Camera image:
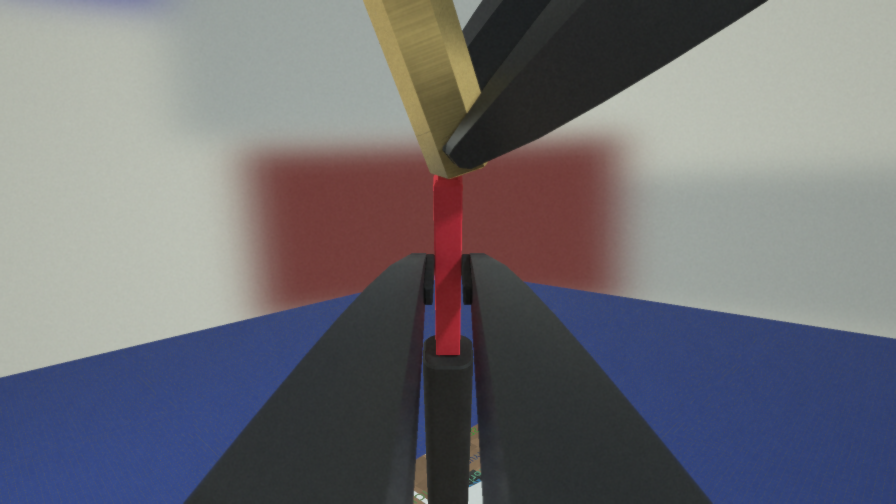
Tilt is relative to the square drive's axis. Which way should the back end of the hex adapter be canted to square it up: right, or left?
It should be canted right.
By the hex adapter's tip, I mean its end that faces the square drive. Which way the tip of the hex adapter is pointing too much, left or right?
It points too much to the right.
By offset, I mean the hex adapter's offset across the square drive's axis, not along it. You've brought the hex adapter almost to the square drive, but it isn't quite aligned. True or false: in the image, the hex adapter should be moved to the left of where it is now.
True
